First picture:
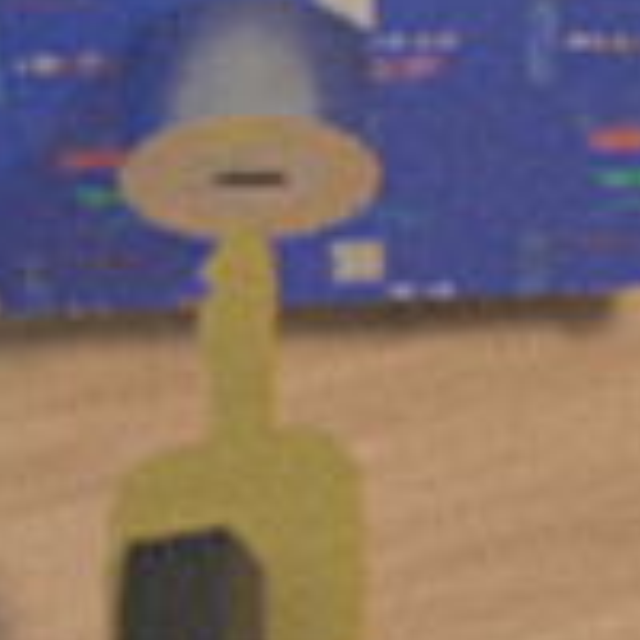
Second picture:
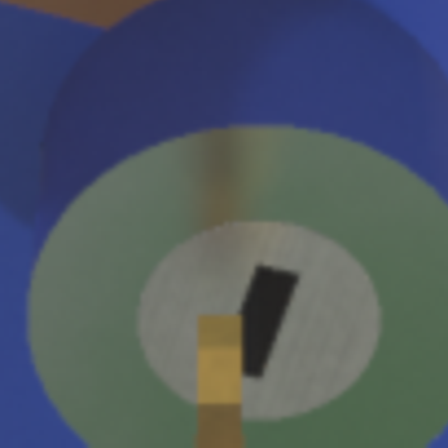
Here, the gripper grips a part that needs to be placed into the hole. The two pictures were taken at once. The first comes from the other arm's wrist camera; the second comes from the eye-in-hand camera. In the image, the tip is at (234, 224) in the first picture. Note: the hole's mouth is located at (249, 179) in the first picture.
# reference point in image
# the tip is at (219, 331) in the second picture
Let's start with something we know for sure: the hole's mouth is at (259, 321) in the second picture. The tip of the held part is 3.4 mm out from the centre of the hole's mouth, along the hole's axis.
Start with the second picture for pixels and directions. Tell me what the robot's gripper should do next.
Roll the part 17 deg clockwise, as seen from its tail end. Move the part 2.1 mm right and 2.2 mm to the far side. Then push it straight in.
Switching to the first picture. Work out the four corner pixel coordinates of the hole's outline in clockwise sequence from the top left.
(210, 174), (286, 171), (287, 183), (212, 186)
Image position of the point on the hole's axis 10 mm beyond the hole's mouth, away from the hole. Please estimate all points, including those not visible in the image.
(249, 275)
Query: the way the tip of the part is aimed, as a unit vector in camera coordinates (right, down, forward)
[-0.03, -0.78, 0.63]
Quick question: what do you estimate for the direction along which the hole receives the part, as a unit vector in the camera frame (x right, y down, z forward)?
[-0.03, -0.78, 0.63]
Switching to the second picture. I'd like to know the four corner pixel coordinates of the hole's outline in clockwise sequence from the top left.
(256, 262), (300, 273), (261, 379), (217, 368)
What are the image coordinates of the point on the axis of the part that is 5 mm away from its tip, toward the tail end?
(219, 400)
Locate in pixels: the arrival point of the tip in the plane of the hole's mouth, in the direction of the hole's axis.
(219, 287)
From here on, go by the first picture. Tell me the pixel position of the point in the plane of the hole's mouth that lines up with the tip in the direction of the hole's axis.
(234, 192)
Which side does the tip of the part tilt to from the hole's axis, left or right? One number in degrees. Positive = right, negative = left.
0
